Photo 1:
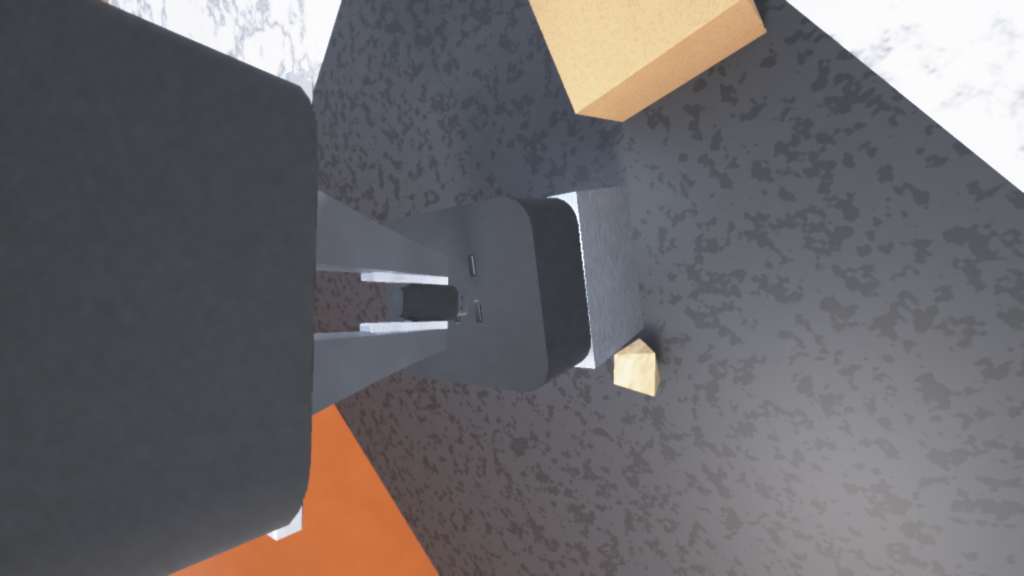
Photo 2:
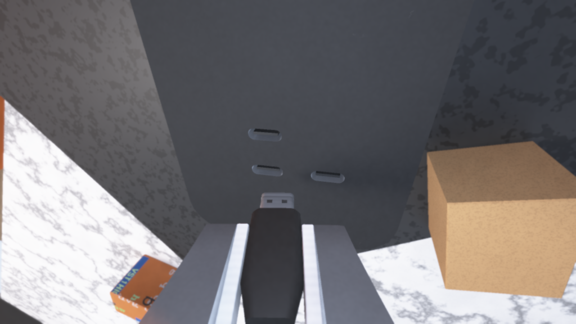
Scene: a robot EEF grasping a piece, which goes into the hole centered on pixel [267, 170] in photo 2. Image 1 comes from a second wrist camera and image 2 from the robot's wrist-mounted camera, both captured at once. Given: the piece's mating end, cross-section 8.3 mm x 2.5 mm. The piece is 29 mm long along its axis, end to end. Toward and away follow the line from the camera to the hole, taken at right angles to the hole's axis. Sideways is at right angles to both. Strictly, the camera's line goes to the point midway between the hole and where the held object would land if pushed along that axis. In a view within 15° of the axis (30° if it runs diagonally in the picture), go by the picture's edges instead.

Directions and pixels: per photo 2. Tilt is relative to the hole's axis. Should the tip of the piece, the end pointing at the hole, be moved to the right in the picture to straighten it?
Yes

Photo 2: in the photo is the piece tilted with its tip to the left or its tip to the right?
left

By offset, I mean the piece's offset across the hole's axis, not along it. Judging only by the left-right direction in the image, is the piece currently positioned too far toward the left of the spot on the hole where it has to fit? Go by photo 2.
No

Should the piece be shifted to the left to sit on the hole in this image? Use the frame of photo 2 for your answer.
Yes

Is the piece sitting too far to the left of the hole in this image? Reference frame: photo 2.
No
